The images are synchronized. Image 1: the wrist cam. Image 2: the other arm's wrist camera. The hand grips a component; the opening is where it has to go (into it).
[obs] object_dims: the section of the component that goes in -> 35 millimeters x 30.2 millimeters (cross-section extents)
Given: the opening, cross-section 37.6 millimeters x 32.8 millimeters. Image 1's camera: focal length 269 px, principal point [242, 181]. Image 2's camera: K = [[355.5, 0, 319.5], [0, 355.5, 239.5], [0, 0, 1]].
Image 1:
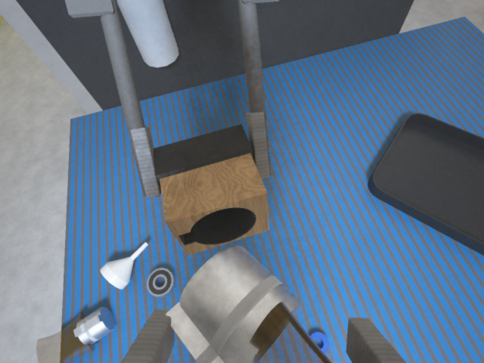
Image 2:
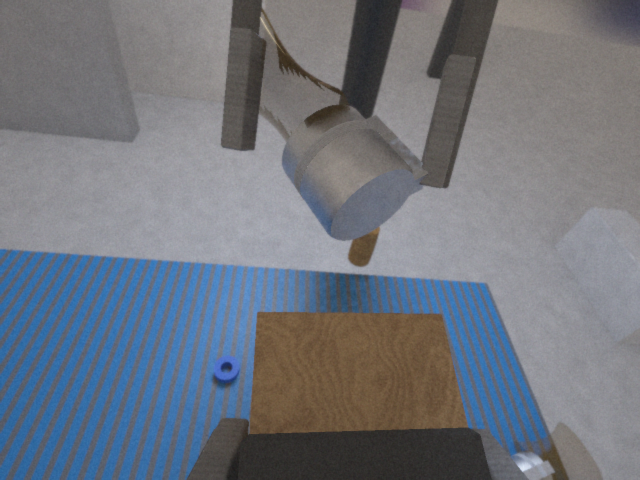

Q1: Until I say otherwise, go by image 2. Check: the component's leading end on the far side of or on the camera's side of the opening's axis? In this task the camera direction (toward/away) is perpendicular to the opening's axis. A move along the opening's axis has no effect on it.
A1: camera's side

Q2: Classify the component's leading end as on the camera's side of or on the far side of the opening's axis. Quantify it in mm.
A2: camera's side, 20.1 mm

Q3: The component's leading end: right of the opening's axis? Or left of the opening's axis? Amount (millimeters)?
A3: right, 13.5 mm

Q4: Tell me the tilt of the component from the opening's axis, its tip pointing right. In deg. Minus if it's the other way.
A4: 28

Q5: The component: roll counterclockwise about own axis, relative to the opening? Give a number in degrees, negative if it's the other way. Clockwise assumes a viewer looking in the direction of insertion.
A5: -8

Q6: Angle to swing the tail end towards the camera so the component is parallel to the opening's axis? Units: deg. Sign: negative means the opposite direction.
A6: -7

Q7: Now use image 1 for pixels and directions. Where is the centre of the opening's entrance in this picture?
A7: [224, 227]

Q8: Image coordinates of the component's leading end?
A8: [212, 277]

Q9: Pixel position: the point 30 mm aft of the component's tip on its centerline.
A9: [275, 345]

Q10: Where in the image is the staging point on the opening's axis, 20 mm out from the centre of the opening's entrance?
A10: [234, 265]

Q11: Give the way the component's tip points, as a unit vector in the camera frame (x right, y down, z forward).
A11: [-0.70, -0.54, 0.47]

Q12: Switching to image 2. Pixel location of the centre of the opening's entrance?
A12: [339, 336]

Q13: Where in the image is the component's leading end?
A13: [373, 207]

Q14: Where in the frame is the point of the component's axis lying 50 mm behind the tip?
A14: [291, 106]

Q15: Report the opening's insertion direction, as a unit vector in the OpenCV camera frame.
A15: [0.04, 0.84, -0.55]

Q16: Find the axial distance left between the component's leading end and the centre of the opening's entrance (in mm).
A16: 30.1 mm

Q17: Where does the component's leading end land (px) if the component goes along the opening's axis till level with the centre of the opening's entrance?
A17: [387, 305]

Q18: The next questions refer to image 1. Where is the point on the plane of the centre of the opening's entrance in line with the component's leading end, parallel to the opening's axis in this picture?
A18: [197, 208]
